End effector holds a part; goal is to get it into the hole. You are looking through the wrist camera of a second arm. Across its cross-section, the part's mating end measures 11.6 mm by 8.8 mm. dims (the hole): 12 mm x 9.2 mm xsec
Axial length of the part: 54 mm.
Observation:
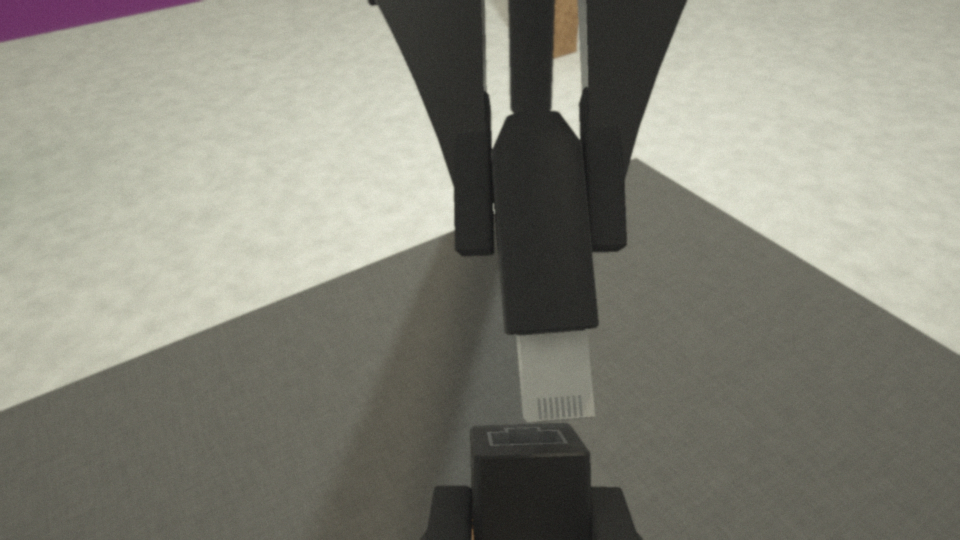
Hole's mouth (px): (526, 437)
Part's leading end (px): (558, 418)
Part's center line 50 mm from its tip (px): (533, 139)
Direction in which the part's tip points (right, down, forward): [0.08, 0.99, -0.10]
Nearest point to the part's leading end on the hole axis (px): (525, 418)
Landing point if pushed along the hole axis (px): (558, 437)
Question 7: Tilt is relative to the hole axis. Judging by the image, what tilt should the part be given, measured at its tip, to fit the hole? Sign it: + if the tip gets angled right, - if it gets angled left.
-4°
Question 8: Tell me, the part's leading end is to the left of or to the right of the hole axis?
Right
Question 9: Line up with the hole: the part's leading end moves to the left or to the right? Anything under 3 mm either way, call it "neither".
Left
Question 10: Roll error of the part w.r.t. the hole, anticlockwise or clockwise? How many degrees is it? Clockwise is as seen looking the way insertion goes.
Clockwise, 1 deg
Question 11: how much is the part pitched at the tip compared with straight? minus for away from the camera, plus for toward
+7°
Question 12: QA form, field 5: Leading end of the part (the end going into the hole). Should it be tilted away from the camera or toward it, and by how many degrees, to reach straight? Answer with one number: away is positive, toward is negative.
7°
